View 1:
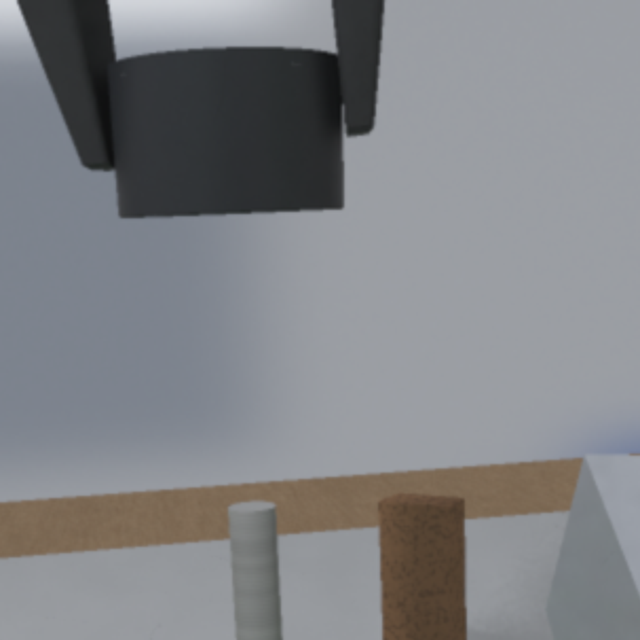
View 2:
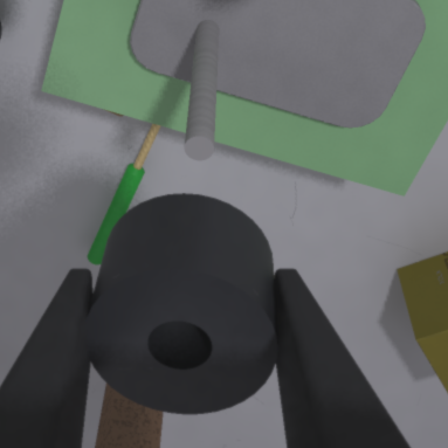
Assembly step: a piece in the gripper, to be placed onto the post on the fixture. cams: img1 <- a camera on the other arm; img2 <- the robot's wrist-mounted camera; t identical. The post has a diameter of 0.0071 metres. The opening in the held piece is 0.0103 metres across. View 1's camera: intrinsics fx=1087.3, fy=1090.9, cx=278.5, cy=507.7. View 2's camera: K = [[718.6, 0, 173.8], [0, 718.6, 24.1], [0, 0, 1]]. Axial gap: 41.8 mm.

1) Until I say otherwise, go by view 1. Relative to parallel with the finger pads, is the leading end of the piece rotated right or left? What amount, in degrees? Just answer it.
Left, 5°
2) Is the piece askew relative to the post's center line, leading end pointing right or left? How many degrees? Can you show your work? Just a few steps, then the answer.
Leading end at (232, 213)
10 mm back along its center line: (228, 136)
If it were straight, that would be at (227, 136)
The difference has a component of 0.6 px right
At about 7.46 px/mm, that's 0.6 / 7.46 = 0.1 mm
Its back end leans asin(0.1 / 10) = 1° that way, so its leading end points left
Final answer: Left, 1°
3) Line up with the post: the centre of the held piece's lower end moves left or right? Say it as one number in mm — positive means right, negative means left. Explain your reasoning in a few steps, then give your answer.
Leading end at (232, 213), post at (251, 506)
Gap along the axis ≈ 41.8 mm
Pushed straight on, it lands at (249, 514)
Its miss has a component of 3.1 px left
Scale that way ≈ 6.82 px/mm
Offset = 3.1 / 6.82 = 0.5 mm
Final answer: +0.5
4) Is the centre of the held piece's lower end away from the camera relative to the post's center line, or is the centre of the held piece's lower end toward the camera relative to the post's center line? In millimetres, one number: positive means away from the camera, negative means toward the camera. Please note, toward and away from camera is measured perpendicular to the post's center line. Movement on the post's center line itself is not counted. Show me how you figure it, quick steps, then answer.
View 1: leading end at (232, 213), post at (251, 506)
View 2: leading end at (188, 262), post at (199, 148)
Let g be the gap along the axis, d the offset away from view 1's camera, and s the offset to the right in view 1
s ≈ -0.5 mm
In view 1 it looks 39.8 mm out along the axis: 0.98 g + 0.2 d = 39.8
In view 2 it looks 20.5 mm out along the axis: 0.59 g + 0.79 d + 0.13 s = 20.5
Solving: g = 41.6 mm, d = -5.1 mm
Final answer: -5.1
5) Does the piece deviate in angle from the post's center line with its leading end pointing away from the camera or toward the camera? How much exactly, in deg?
Away, 3°
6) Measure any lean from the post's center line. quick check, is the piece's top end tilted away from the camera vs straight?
no
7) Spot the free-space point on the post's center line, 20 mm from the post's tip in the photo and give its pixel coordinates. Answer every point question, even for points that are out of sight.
(244, 371)
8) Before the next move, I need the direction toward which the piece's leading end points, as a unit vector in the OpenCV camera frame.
[0.04, 0.96, 0.27]
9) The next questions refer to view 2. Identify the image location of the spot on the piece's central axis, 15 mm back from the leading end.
(181, 325)
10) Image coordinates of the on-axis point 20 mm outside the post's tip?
(195, 204)
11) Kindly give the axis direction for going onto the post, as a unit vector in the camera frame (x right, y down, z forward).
[0.07, -0.45, 0.89]
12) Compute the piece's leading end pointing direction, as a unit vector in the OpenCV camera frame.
[0.09, -0.39, 0.92]
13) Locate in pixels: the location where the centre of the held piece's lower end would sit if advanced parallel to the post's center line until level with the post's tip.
(198, 129)
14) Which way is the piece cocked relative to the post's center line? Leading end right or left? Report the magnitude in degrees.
Right, 1°
